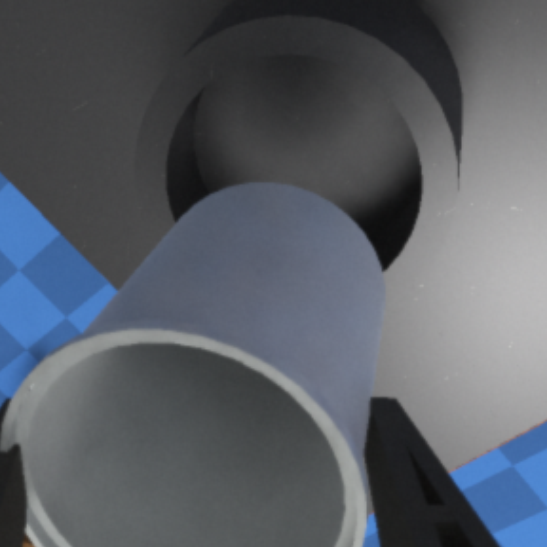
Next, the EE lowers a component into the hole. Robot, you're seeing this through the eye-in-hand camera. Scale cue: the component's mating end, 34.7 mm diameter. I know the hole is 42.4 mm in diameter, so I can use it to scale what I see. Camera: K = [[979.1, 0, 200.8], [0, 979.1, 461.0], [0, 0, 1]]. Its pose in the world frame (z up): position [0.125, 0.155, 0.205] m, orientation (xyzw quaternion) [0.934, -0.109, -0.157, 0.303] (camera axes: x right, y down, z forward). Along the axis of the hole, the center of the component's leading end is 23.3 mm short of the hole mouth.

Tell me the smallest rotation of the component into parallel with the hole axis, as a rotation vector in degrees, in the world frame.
[2, 1, 0]
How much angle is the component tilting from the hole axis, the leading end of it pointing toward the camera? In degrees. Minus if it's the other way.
-1.3
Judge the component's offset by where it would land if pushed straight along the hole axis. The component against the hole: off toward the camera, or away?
away
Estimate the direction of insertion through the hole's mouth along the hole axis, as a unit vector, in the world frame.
[0.00, 0.00, -1.00]
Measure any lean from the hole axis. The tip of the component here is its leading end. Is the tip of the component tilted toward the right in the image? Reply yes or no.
yes
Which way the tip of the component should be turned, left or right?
It should be turned to the left.
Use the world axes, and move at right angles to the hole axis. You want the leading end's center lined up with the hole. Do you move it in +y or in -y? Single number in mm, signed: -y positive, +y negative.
-7.0
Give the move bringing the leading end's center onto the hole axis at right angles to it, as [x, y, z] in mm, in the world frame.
[1.4, 7.0, 0.0]
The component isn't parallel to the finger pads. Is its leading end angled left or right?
Right
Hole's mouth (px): (290, 189)
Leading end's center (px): (268, 295)
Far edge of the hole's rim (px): (249, 295)
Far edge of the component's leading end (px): (233, 384)
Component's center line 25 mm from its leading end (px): (230, 379)
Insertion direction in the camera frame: [0.23, -0.60, 0.77]
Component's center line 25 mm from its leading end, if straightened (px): (235, 385)
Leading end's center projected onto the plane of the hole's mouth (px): (293, 230)
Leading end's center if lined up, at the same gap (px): (265, 251)
